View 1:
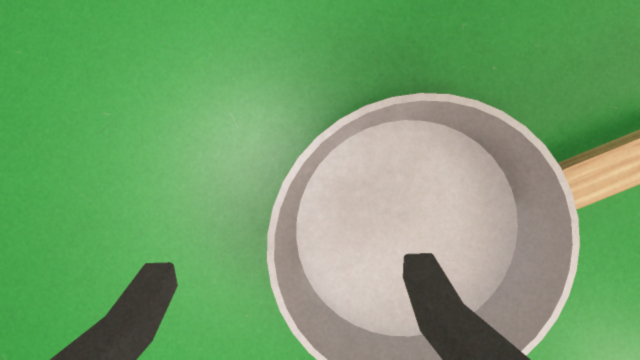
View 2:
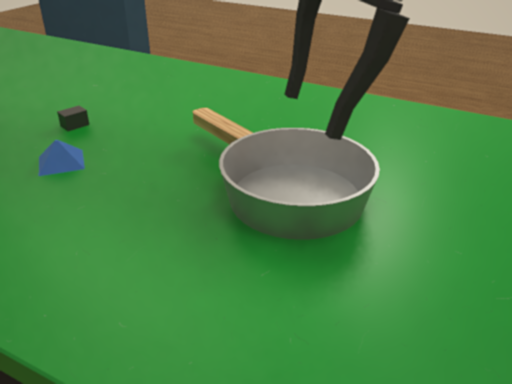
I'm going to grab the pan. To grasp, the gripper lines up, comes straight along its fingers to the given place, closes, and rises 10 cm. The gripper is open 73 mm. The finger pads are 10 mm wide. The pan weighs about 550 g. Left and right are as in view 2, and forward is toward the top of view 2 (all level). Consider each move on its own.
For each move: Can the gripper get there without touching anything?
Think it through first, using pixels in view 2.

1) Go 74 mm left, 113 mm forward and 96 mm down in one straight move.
Path of the gripper's tip: (310, 115) to (226, 154)
Height above the table: 122 mm to 26 mm
After 141 mm, a finger hits the pan at (230, 134).
Answer: No.

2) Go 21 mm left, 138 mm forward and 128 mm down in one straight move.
Path of the gripper's tip: (310, 115) to (274, 168)
Height above the table: 122 mm to -6 mm
After 124 mm, a finger hits the pan at (266, 135).
Answer: No.
